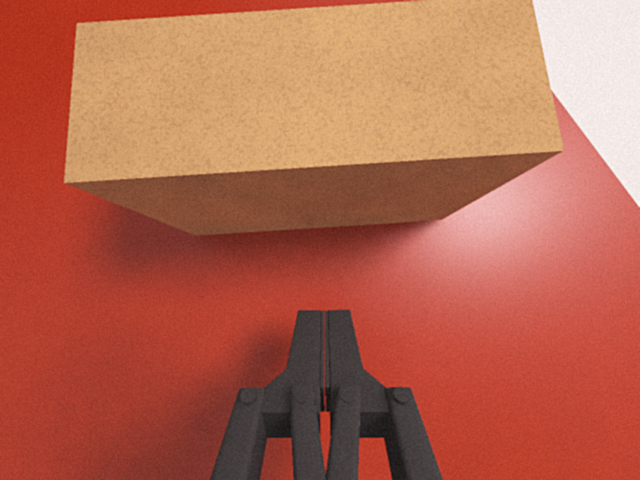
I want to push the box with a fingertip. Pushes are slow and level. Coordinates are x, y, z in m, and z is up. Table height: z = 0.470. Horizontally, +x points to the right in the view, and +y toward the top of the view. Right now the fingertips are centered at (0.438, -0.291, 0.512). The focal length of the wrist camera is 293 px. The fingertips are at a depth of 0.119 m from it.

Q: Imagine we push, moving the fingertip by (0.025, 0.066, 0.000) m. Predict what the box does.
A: It slides, and turns counterclockwise by about 15° (seen from above).
